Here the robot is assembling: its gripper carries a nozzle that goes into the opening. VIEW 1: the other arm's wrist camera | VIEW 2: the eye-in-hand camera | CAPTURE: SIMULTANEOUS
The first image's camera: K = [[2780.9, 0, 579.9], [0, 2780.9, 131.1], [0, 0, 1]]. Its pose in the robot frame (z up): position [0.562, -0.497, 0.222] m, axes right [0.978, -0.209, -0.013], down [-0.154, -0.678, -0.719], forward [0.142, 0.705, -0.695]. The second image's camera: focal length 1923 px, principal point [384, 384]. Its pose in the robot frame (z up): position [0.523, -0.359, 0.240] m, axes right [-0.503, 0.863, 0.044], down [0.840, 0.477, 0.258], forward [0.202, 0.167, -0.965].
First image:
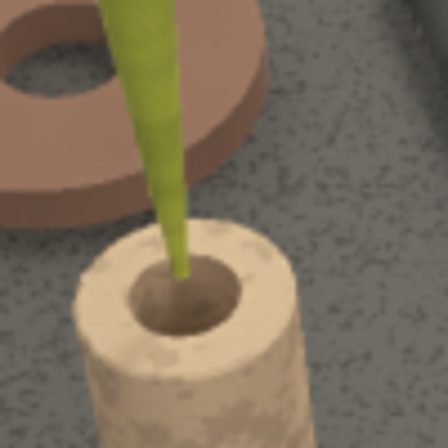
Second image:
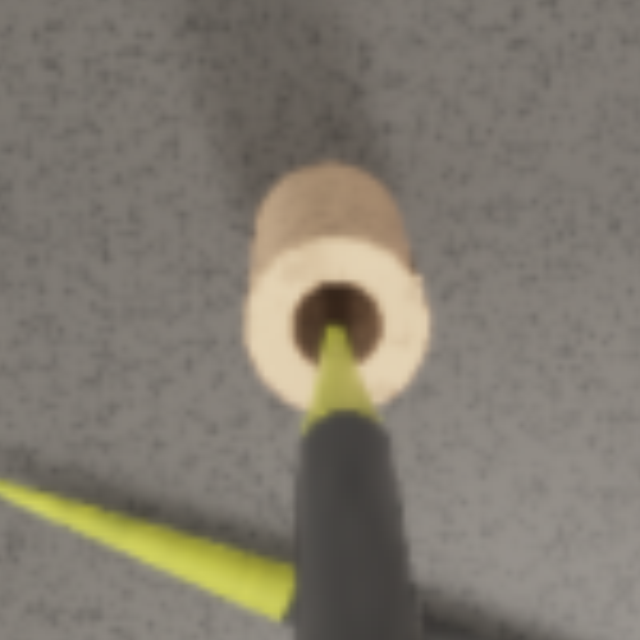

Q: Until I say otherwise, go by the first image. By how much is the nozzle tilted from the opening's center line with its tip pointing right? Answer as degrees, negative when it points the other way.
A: 0.0
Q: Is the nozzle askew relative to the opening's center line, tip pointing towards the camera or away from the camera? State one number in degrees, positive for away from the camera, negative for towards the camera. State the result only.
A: 0.1
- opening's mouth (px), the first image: [184, 295]
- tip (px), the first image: [181, 273]
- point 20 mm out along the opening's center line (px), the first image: [156, 125]
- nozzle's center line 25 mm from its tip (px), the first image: [145, 53]
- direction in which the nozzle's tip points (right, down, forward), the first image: [0.01, 0.72, 0.70]
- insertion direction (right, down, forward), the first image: [0.01, 0.72, 0.70]
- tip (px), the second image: [335, 331]
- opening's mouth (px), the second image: [337, 326]
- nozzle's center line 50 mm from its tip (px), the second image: [347, 486]
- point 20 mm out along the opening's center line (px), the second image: [341, 376]
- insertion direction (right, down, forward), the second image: [-0.04, -0.26, 0.97]
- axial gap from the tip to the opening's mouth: 3.1 mm
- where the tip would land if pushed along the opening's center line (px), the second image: [334, 324]
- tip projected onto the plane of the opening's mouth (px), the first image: [185, 297]
